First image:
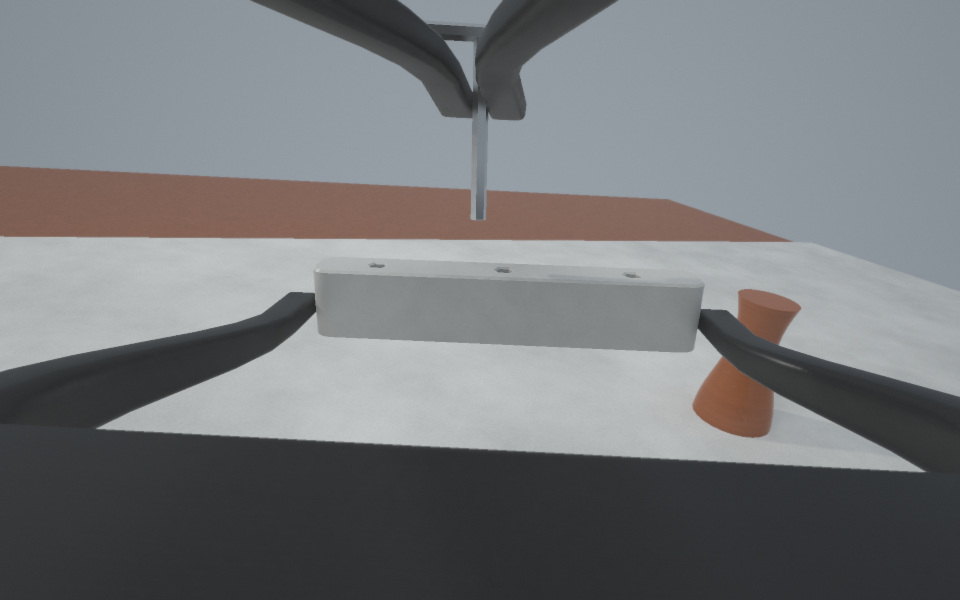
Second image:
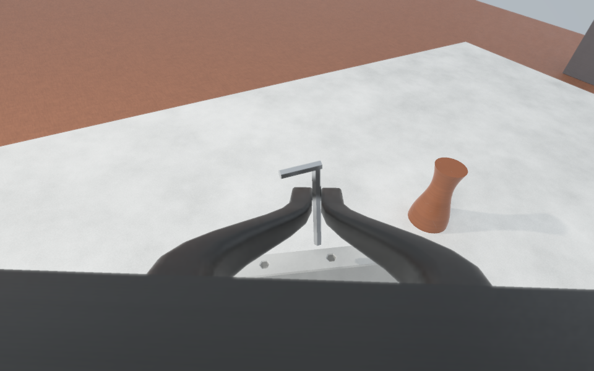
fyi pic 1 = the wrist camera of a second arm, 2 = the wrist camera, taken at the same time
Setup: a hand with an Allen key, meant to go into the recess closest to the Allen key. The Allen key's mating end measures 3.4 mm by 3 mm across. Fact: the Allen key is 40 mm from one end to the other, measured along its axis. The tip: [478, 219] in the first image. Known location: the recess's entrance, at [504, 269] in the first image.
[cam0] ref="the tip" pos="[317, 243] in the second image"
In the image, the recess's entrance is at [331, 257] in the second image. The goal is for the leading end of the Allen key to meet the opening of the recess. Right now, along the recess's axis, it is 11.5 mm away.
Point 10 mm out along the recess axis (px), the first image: [505, 226]
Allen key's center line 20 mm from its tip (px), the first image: [480, 124]
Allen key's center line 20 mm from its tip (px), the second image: [317, 205]
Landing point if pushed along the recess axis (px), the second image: [317, 260]
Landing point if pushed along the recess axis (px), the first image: [477, 269]
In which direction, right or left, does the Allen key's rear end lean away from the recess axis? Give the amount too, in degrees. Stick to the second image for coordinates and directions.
2° left
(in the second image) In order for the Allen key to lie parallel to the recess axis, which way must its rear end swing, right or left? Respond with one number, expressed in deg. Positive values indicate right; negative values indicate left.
2
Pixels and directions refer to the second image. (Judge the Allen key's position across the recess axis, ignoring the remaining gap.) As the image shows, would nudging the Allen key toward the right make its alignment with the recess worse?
No
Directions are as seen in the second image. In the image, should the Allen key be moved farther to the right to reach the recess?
Yes
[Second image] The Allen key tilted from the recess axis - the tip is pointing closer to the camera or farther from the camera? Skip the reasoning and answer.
Closer
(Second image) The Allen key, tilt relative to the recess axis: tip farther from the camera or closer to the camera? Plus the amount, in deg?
5° closer
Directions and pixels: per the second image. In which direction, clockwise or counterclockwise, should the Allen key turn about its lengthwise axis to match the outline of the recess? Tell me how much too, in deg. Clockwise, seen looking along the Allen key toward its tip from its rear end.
Can't tell exactly from this view: probably between 35° clockwise and 1° counterclockwise. I'd look again from closer, or from another side.
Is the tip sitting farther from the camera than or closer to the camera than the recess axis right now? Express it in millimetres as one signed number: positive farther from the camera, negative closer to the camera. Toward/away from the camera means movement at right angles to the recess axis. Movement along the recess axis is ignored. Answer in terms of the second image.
-1.9
